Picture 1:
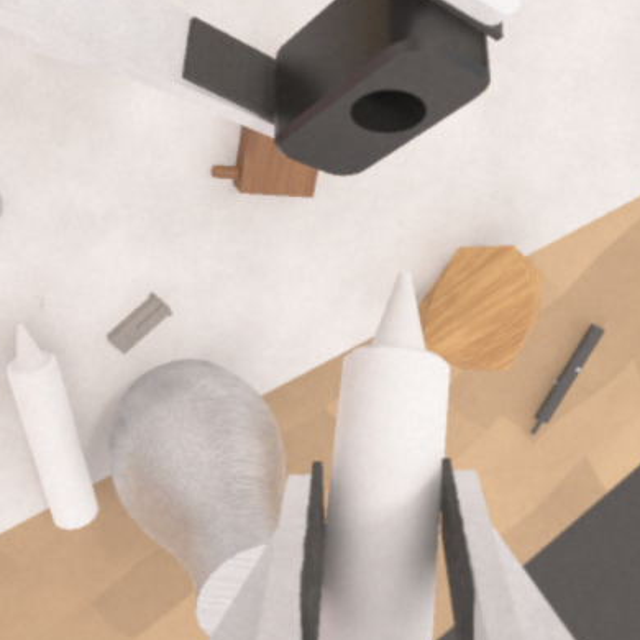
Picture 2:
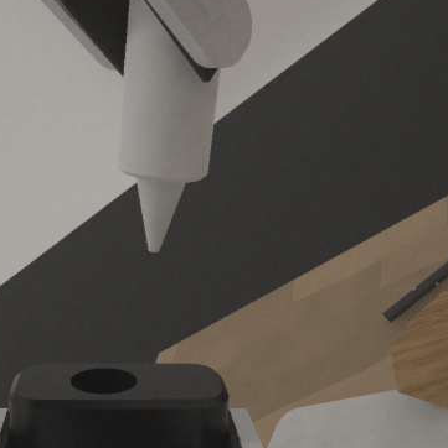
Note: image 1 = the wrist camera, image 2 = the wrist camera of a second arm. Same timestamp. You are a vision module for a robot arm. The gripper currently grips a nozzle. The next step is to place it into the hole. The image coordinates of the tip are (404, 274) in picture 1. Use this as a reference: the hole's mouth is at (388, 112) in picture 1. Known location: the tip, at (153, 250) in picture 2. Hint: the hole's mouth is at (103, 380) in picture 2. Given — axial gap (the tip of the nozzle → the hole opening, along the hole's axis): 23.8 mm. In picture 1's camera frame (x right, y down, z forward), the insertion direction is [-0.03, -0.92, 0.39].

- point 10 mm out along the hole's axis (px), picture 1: (390, 162)
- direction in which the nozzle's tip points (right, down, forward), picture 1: [0.08, -0.92, 0.39]
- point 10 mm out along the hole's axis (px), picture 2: (103, 332)
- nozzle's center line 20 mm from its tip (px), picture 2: (163, 154)
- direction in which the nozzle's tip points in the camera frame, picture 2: [-0.08, 0.94, 0.33]
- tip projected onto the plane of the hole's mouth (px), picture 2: (152, 359)
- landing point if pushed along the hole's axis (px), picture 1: (399, 158)

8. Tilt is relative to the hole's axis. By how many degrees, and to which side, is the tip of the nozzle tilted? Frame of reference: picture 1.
7° to the right

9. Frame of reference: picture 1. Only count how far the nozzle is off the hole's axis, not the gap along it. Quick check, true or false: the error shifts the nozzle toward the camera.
False

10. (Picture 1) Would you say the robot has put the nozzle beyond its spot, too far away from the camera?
Yes
